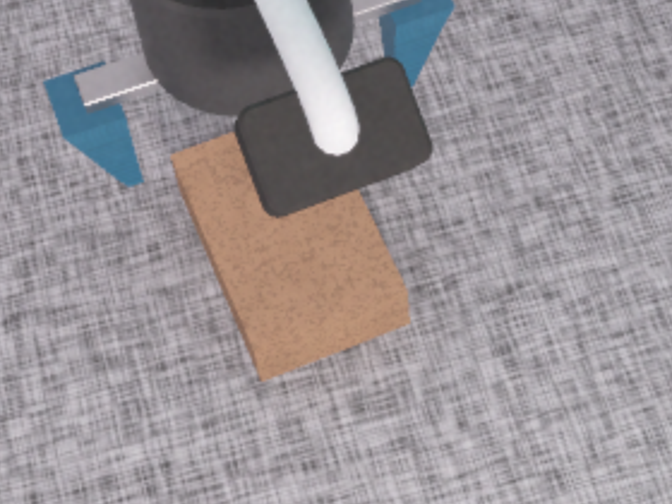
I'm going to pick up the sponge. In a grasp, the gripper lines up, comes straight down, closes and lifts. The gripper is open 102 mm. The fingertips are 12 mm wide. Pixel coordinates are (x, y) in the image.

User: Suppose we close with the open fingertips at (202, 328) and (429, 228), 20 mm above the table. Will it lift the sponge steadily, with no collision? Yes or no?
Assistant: Yes
